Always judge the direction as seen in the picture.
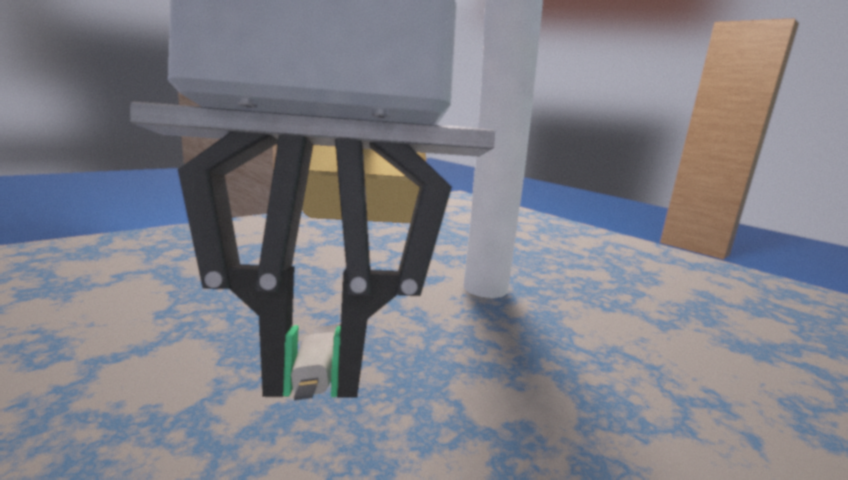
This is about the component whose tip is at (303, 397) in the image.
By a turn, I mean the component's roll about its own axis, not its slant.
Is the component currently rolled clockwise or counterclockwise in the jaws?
counterclockwise
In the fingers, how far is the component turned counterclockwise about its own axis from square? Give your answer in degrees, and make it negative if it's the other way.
9
